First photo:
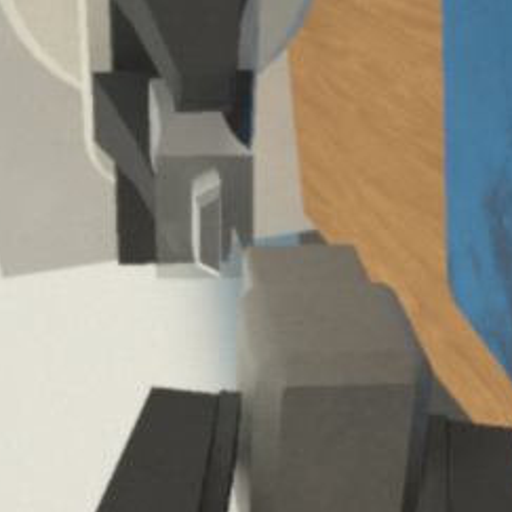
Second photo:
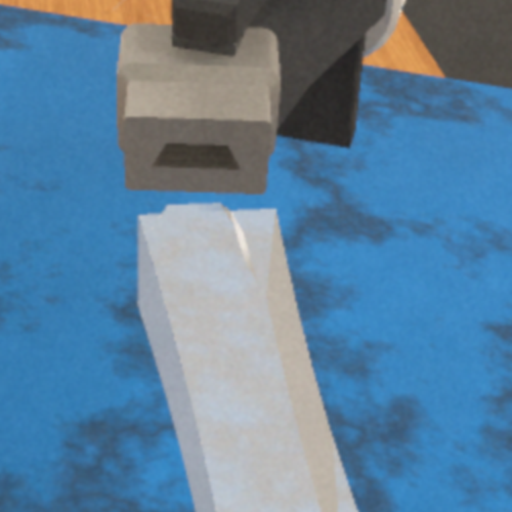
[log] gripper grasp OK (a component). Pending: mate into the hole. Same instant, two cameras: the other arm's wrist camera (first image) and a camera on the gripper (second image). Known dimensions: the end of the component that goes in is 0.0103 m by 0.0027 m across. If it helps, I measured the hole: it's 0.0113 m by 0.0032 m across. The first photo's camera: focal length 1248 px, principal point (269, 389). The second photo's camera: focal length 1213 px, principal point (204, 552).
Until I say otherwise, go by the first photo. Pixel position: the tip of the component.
(209, 235)

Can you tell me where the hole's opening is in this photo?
(295, 337)

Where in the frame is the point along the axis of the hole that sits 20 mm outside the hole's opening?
(268, 247)

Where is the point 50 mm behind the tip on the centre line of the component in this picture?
(190, 151)

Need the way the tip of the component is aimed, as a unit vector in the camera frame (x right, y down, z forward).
[0.10, 0.35, -0.93]

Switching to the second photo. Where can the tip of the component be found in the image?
(193, 212)

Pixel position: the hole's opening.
(196, 156)

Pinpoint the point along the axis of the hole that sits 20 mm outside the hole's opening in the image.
(194, 247)

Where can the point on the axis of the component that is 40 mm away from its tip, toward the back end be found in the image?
(262, 474)

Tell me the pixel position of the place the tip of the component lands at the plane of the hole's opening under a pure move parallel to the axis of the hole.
(195, 110)

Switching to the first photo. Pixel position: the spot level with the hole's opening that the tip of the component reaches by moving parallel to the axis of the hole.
(229, 334)

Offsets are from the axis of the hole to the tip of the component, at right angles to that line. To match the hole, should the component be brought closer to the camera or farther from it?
Farther

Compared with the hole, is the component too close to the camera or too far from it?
Too close

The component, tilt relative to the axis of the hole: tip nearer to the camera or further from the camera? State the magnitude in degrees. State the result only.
Nearer, 9 degrees

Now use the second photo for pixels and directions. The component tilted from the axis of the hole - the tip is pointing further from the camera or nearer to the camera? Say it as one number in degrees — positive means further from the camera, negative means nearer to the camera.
-2

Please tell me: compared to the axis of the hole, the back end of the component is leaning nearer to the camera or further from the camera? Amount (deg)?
Further, 2 degrees
